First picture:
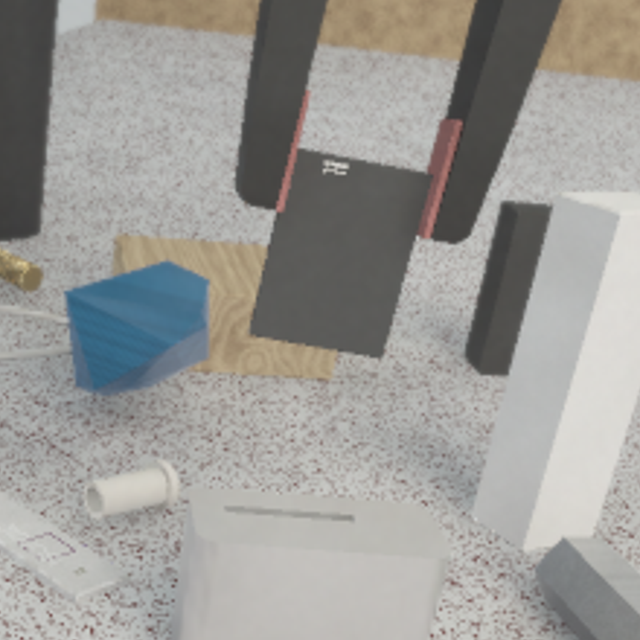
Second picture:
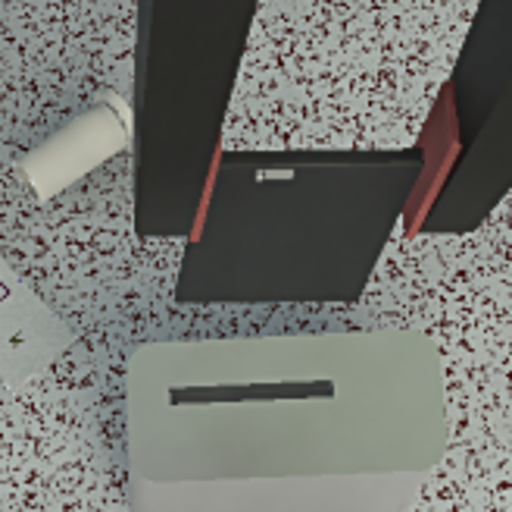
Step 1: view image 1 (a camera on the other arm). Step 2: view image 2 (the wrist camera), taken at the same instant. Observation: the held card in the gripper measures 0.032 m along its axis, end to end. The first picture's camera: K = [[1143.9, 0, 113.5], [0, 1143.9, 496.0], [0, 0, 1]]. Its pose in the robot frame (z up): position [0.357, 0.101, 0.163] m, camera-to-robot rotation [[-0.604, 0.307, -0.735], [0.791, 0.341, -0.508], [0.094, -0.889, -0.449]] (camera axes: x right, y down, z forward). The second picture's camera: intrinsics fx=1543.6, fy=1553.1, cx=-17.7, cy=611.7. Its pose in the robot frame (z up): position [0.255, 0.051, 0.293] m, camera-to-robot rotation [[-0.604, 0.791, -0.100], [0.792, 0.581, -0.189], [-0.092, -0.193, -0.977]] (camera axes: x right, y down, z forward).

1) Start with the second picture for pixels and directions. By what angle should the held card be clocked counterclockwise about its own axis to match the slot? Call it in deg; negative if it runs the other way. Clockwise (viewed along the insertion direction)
0

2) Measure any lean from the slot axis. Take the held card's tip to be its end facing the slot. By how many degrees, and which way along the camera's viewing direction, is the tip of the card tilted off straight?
7° toward the camera

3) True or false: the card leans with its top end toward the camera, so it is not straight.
False

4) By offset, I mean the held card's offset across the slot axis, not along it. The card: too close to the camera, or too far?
Too far

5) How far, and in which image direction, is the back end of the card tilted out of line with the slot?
4° to the right
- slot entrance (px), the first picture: (289,513)
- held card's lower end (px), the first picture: (315,346)
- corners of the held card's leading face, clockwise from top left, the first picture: (248,332), (379,356), (382,359), (249,335)
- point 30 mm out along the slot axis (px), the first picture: (317,362)
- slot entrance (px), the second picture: (251,392)
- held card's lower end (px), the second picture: (265,295)
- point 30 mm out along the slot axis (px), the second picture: (268,316)
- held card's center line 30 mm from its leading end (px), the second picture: (312,166)
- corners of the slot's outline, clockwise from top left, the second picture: (169,387), (332,379), (334,396), (169,404)
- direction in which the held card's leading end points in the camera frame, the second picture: [0.00, 0.29, 0.96]
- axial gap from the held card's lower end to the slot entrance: 32.2 mm
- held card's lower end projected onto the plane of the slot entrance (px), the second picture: (247,379)
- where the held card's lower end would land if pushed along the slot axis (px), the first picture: (285,508)

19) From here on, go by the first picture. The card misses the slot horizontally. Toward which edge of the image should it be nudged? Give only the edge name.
right

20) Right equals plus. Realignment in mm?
0.9 mm
